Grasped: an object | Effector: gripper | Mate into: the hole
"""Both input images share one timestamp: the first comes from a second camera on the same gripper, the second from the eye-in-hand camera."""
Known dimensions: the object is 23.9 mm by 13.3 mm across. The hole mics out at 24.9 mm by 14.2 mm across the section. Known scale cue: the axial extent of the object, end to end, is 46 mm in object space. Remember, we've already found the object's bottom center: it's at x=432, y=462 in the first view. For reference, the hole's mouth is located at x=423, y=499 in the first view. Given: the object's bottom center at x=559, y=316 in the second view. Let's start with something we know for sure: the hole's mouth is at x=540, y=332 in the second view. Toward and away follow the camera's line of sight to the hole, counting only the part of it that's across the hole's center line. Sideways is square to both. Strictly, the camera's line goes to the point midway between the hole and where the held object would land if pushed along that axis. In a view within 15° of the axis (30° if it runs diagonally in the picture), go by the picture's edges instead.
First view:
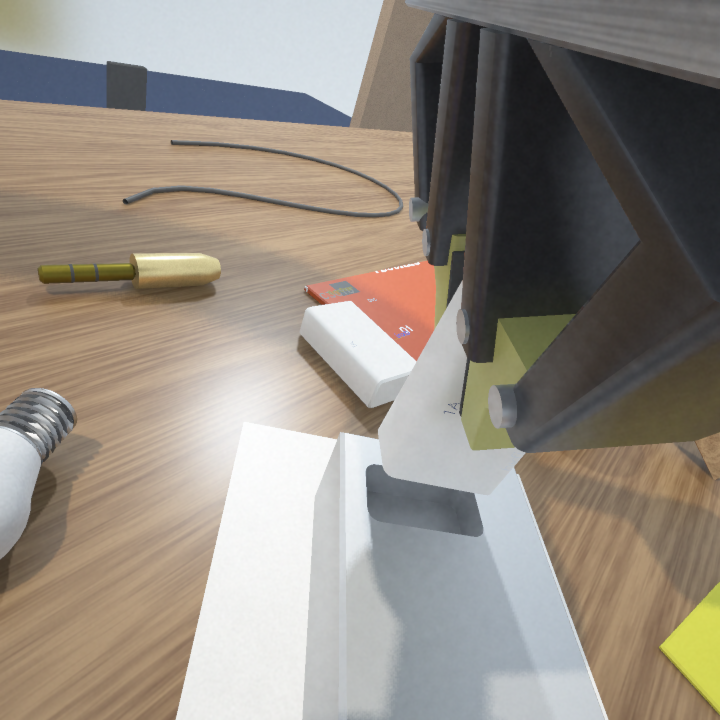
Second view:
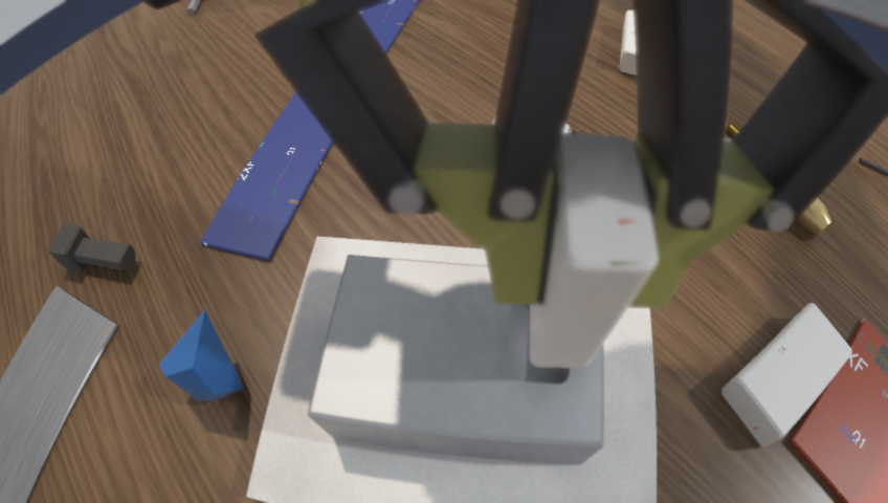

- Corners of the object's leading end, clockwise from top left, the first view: x=379, y=430, x=473, y=450, x=488, y=495, x=385, y=475
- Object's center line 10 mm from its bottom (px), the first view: x=456, y=429
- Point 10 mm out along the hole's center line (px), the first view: x=442, y=468
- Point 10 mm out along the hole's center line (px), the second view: x=545, y=313
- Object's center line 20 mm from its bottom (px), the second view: x=575, y=275
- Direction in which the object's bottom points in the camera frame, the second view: [0.06, 0.50, 0.87]
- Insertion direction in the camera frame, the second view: [0.05, 0.56, 0.83]
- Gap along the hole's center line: 7.7 mm
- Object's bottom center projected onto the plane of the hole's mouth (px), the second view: x=553, y=331
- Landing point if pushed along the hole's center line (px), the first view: x=419, y=486
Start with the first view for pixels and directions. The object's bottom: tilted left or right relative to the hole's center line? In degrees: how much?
3° left
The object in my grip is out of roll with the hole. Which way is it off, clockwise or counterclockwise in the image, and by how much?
Counterclockwise, by 3°.
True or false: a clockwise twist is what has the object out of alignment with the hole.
False
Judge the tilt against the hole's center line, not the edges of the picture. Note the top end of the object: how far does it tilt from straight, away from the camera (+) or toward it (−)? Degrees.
2°
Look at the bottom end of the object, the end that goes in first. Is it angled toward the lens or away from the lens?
toward
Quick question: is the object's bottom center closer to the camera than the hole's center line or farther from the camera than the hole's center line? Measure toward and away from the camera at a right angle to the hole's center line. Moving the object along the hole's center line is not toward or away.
Farther
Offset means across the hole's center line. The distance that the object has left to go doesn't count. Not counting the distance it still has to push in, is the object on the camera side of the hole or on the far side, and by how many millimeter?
On the far side, 2.5 mm.
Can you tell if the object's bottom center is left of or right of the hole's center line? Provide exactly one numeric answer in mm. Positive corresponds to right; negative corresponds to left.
-2.2
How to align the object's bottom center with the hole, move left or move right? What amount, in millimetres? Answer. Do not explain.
2.2 mm right
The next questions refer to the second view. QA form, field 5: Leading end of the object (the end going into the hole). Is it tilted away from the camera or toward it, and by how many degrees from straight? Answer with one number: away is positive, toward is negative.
4°
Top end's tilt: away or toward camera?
toward
